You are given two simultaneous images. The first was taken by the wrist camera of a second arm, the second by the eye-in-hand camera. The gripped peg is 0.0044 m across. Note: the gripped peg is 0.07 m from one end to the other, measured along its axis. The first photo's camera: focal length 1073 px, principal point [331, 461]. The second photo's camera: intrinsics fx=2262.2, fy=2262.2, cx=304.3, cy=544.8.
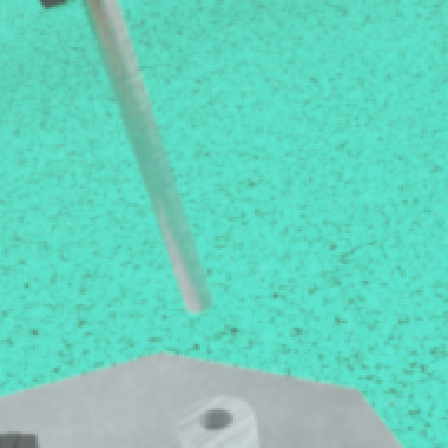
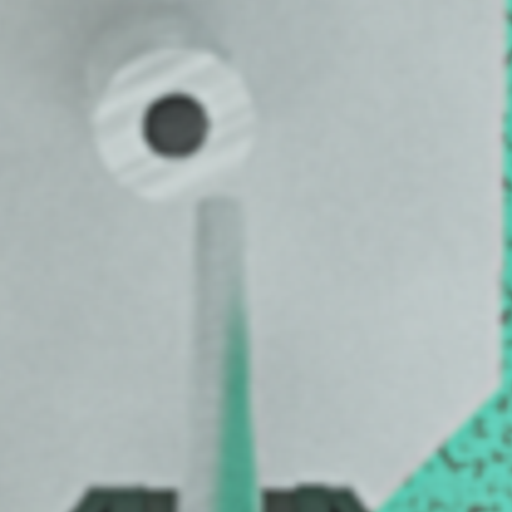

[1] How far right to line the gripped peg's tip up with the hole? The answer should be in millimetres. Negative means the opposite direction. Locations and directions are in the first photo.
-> -0.5
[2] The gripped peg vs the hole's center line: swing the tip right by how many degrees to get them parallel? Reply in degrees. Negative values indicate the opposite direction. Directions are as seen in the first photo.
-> -8
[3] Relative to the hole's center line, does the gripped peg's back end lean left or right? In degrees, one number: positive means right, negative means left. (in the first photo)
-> -8
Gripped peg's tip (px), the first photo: [199, 304]
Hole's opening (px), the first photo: [216, 419]
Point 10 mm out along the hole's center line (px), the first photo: [207, 370]
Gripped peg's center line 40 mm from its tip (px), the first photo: [116, 51]
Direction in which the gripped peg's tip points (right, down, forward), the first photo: [0.19, 0.73, 0.66]
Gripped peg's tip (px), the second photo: [218, 222]
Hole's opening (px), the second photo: [175, 126]
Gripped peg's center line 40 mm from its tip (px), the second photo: [220, 469]
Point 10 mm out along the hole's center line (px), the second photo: [191, 167]
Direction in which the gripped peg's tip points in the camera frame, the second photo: [-0.03, -0.48, 0.88]
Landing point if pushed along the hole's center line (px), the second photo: [181, 126]
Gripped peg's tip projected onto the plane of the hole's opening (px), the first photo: [218, 418]
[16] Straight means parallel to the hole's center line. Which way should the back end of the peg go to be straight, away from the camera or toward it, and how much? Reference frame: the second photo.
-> Away from the camera, 3 degrees.
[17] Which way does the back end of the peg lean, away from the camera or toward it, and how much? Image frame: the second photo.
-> Toward the camera, 3 degrees.
